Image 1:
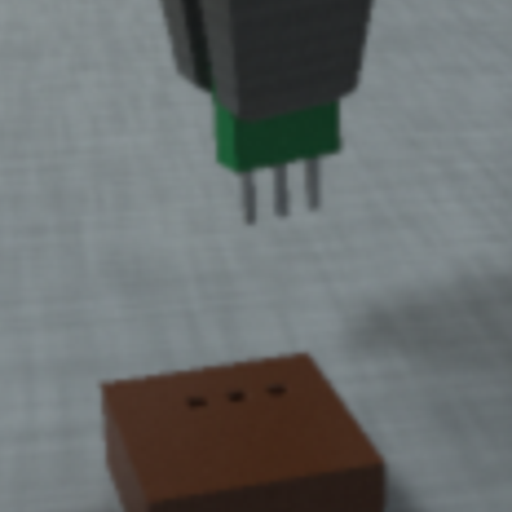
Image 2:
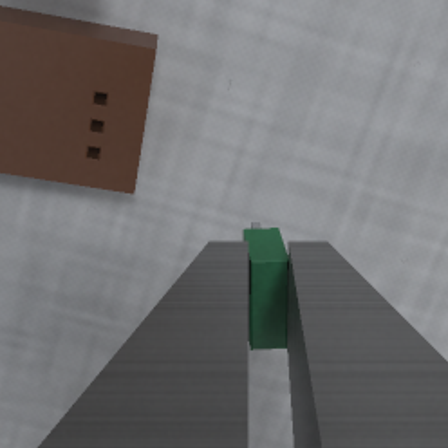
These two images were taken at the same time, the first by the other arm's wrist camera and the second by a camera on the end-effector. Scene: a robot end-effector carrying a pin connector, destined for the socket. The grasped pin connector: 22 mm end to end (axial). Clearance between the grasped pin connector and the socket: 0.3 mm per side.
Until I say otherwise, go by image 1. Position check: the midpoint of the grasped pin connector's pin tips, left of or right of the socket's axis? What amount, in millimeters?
Right, 6.3 mm
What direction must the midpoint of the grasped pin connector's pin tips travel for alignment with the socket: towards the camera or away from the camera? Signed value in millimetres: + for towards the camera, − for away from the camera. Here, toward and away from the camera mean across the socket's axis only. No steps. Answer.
34.4
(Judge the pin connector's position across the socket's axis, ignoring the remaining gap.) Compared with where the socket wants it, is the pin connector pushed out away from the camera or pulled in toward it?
Pushed out
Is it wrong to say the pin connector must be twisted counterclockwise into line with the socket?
Yes
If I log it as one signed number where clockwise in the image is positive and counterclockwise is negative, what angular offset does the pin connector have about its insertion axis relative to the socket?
-11.0°
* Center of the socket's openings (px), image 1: (238, 395)
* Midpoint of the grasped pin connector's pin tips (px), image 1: (281, 215)
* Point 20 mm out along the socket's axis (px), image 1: (233, 243)
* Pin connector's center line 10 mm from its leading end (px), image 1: (278, 147)
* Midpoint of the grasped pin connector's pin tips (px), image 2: (255, 251)
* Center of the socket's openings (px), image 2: (96, 126)
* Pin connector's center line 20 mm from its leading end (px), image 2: (268, 300)
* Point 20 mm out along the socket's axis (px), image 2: (86, 163)
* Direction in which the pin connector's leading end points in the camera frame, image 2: [-0.10, -0.44, 0.89]
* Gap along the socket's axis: 9.9 mm
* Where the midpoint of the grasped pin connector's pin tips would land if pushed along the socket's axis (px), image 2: (251, 230)
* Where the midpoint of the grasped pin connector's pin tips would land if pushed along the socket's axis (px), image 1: (282, 279)
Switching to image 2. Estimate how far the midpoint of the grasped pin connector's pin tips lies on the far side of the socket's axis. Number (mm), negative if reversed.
19.7
